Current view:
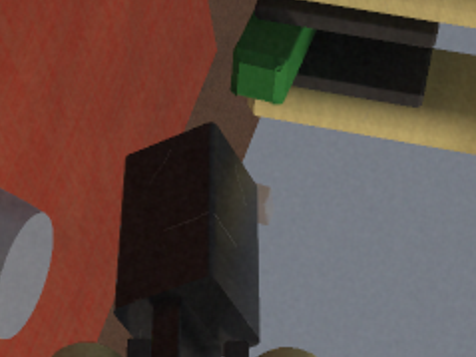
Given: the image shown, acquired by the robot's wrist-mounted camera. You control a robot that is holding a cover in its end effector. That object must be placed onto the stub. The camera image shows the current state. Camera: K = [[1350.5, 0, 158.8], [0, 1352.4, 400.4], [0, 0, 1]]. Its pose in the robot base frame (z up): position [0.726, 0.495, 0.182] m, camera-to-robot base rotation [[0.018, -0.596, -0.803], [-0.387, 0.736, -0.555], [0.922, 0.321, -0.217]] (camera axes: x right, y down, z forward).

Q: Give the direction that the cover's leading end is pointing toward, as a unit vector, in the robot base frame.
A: [-0.03, -0.93, -0.35]
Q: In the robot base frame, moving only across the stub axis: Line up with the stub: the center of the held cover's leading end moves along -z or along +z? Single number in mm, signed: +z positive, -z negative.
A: 1.8
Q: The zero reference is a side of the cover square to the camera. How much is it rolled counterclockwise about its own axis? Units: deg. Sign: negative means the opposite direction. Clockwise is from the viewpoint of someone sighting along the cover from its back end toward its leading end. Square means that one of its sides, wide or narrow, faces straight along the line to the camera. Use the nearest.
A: 29
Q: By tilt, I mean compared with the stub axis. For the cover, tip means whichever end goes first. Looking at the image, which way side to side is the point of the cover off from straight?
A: Left
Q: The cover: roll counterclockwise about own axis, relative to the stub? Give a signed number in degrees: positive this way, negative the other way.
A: 30
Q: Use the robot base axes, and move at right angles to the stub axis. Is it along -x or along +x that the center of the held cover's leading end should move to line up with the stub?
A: -x
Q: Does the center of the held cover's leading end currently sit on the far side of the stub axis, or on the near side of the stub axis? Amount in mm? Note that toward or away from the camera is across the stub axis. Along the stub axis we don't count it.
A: 1.1 mm to the near side
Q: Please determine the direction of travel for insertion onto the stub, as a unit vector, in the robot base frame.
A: [-0.04, -1.00, -0.06]
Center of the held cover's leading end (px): (191, 172)
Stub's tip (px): (256, 82)
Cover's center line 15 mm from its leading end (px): (189, 266)
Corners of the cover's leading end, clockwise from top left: (122, 155), (213, 118), (260, 188), (171, 222)
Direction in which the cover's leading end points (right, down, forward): [0.03, -0.78, 0.62]
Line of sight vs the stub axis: 40°
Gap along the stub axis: 20.5 mm
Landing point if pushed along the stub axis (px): (243, 68)
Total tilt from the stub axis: 17°
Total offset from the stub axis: 2.4 mm
